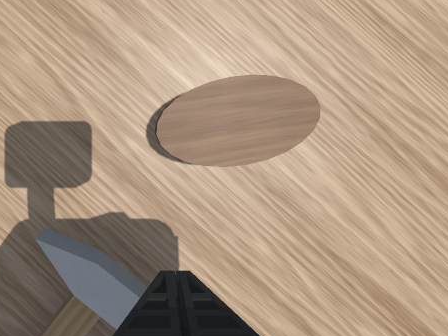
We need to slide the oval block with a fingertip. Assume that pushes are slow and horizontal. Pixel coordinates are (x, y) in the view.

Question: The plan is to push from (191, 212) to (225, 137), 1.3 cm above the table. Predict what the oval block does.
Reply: It slides along with almost no turn.

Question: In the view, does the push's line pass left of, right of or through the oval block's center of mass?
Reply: Through it

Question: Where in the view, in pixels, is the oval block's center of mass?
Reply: (232, 120)

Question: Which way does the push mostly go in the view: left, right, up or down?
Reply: up
